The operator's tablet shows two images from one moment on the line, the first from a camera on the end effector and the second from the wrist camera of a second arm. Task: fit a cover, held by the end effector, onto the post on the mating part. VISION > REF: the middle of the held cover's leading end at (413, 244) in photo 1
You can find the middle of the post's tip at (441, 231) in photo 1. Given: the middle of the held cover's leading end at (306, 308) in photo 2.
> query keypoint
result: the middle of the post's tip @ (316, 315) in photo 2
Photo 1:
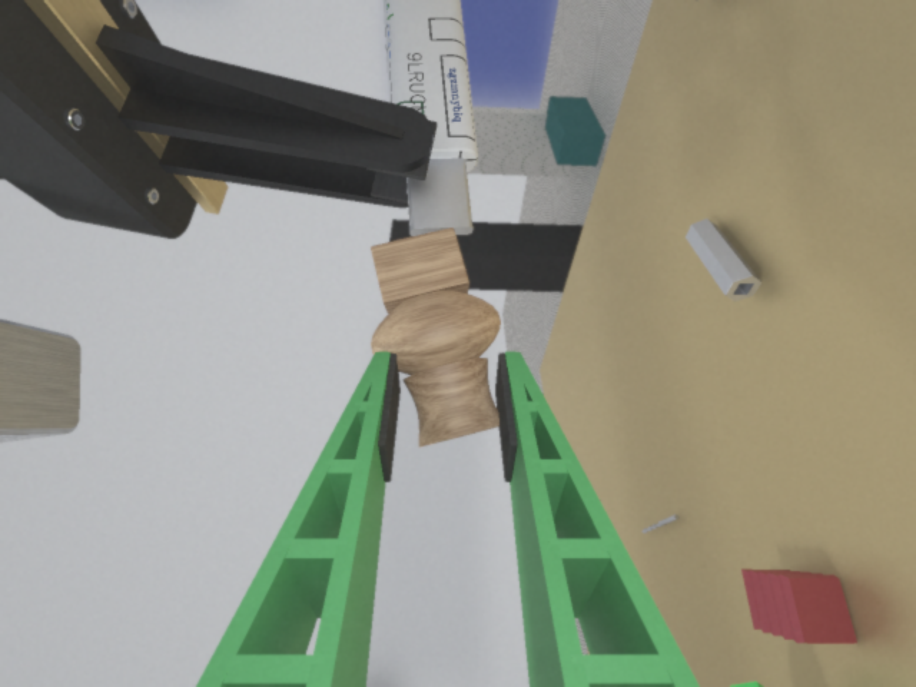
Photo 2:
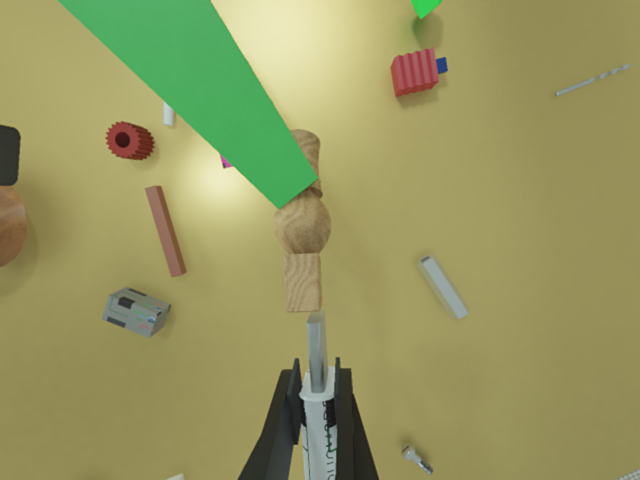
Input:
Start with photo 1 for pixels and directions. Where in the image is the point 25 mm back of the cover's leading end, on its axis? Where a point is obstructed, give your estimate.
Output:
(434, 327)
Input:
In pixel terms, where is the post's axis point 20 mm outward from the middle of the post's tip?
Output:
(447, 297)
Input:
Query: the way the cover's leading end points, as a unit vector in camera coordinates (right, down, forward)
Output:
[-0.25, -0.94, 0.23]
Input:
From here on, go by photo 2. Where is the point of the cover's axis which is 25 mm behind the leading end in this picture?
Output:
(303, 230)
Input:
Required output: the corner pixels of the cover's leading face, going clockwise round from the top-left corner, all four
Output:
(285, 312), (294, 306), (322, 305), (320, 311)
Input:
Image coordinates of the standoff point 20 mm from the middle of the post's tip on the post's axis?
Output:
(312, 257)
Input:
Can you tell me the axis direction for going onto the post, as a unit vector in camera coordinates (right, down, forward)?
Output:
[0.06, 1.00, 0.05]
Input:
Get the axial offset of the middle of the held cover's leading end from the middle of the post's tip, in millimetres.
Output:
4.5
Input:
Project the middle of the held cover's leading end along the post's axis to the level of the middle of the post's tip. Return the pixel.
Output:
(306, 323)
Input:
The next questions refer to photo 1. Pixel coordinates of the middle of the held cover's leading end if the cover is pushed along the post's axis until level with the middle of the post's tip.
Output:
(412, 229)
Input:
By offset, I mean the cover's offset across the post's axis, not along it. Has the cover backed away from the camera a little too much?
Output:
No
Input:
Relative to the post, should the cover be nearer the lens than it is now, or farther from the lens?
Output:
Farther
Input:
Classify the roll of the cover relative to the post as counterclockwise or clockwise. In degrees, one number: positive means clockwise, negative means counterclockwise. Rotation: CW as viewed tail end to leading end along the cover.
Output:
-4
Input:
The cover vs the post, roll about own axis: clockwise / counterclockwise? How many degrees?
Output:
4° counterclockwise
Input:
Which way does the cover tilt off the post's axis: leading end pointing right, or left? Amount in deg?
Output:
10° left
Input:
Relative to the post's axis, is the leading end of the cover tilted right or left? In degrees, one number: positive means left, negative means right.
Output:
+10
